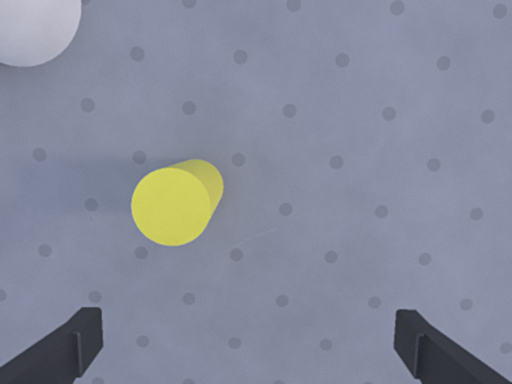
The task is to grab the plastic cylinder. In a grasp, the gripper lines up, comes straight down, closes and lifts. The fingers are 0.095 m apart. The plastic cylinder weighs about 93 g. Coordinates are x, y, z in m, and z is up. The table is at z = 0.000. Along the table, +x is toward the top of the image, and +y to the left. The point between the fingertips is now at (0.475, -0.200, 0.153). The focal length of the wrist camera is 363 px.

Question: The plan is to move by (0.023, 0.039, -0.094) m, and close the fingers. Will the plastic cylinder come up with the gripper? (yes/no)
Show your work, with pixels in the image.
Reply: Open fingertips: (98, 206) and (264, 208)
Their height above the table: 0.058 m
Way in: clear.
The fingers overlap it by 0.025 m from their tips.
Width at the pads: 0.039 m
Once gripped, the pads press on it head-on.
Weight: about 93 g
Center of mass: (185, 195), 0.005 m horizontally from the middle of where it's gripped
The pads can hold that.
Answer: yes
